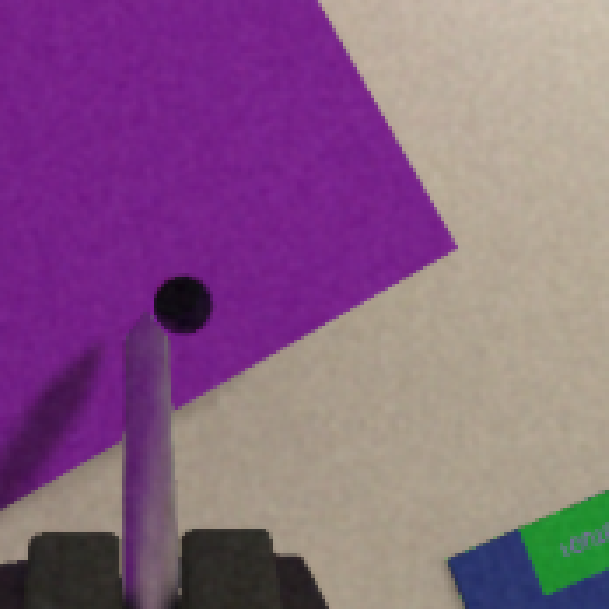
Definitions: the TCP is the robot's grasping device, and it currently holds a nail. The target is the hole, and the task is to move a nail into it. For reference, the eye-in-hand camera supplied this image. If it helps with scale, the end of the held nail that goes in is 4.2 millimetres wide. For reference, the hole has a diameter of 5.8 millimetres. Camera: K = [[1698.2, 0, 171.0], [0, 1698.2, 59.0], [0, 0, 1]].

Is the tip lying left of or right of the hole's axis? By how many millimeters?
Left, 3.8 mm

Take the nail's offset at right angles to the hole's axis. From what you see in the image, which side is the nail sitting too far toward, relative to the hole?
The left

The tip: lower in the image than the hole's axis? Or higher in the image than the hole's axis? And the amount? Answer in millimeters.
Lower, 0.2 mm

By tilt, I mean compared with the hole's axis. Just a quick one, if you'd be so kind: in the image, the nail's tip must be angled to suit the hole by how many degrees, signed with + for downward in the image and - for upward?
+23.1°
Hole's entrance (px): [182, 305]
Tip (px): [146, 313]
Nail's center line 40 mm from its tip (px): [151, 568]
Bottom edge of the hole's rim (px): [182, 334]
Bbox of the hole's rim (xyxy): [153, 276, 211, 334]
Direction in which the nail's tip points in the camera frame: [-0.02, -0.33, 0.95]
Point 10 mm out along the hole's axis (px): [186, 313]

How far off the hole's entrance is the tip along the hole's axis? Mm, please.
Hard to tell when looking along the axis: probably 2 to 20 mm. A side view would help.
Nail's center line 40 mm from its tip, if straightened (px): [157, 355]
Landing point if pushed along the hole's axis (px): [144, 307]
